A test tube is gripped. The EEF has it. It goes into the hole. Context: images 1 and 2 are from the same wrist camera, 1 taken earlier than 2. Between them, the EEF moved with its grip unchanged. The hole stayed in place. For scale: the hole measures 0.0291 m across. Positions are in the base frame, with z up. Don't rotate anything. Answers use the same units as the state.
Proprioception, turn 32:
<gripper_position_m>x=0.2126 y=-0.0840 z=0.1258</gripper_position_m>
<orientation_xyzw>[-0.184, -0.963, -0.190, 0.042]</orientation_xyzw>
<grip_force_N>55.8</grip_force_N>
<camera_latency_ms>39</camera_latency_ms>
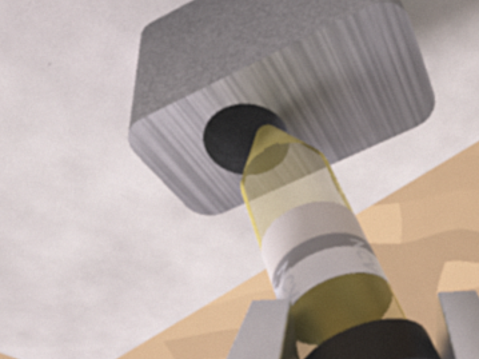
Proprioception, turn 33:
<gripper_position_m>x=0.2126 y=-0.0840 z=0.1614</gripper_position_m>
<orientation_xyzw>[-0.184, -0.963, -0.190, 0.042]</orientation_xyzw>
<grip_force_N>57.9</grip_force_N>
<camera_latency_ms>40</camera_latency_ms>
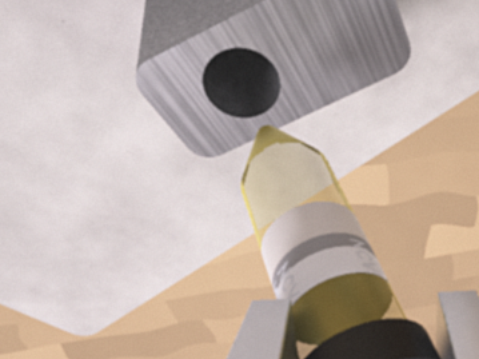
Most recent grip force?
57.9 N

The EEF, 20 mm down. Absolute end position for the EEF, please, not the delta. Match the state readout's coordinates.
x=0.2126 y=-0.0840 z=0.1414

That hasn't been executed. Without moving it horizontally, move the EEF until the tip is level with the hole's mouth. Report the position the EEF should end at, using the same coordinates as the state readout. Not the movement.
x=0.2126 y=-0.0840 z=0.1238

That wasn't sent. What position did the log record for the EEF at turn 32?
x=0.2126 y=-0.0840 z=0.1258
